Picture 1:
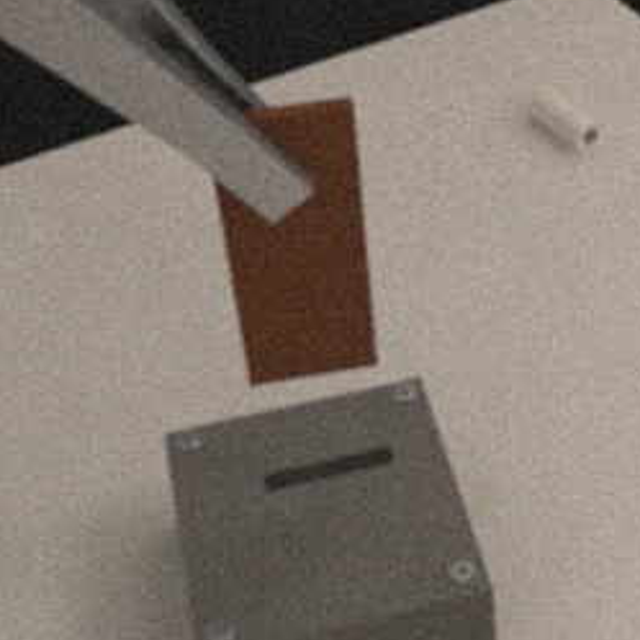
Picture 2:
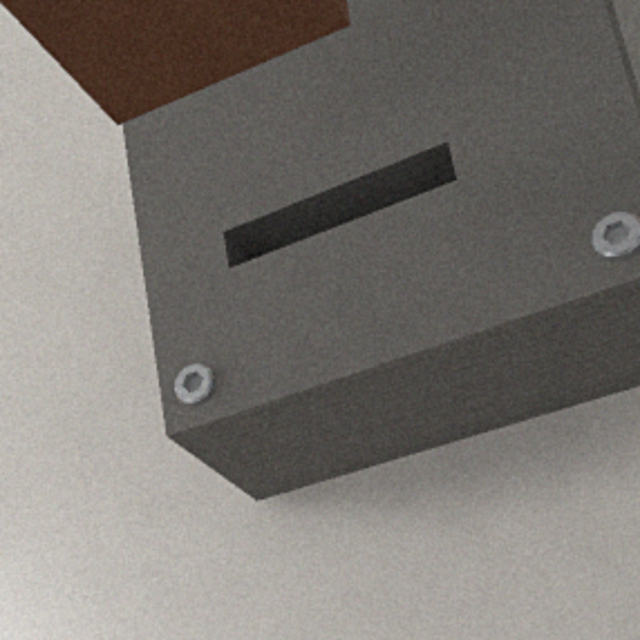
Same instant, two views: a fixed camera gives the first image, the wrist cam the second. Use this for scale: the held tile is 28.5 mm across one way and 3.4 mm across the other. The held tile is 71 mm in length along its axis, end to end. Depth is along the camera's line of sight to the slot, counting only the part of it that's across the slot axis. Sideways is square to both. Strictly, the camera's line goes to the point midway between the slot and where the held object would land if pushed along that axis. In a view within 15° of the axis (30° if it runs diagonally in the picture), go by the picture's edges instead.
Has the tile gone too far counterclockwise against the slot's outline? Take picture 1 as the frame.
No
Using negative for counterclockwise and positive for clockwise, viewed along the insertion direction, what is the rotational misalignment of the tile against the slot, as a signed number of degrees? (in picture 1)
+3°
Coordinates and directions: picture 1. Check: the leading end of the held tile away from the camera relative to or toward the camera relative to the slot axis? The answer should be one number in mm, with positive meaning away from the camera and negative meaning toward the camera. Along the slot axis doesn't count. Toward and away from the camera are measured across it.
-1.2
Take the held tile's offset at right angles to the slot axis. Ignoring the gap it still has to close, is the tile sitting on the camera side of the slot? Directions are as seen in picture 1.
Yes
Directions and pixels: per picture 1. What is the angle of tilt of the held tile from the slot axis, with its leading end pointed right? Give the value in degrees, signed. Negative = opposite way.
-1
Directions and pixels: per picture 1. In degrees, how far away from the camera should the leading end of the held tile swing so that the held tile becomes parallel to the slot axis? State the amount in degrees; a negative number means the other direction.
-3
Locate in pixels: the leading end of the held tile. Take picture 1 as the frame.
x=313, y=371
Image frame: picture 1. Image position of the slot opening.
x=329, y=468
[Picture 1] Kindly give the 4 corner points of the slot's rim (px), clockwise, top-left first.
x=262, y=474, x=390, y=445, x=395, y=462, x=266, y=492
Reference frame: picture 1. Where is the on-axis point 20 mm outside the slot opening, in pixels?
x=319, y=408
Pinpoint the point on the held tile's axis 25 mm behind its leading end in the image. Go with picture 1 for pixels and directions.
x=302, y=288
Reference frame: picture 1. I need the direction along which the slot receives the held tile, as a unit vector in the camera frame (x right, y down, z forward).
[0.02, 0.76, 0.65]
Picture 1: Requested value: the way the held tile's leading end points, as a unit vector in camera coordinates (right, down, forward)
[-0.01, 0.73, 0.68]
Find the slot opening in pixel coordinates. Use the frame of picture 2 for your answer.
x=334, y=207
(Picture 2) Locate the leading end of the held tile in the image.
x=228, y=66
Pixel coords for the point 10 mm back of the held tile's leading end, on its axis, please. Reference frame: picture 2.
x=187, y=14
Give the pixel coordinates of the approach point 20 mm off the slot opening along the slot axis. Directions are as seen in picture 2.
x=274, y=131
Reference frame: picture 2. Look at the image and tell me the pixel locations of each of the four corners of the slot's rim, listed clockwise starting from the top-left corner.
x=223, y=231, x=447, y=141, x=457, y=180, x=229, y=268
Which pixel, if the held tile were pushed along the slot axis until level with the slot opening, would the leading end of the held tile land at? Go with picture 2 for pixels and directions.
x=333, y=199
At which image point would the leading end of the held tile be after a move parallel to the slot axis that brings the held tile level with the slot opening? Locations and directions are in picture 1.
x=330, y=471
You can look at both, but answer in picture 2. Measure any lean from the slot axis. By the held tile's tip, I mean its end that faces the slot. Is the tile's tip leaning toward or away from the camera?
It's leaning toward the camera.
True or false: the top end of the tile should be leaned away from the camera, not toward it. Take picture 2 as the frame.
False
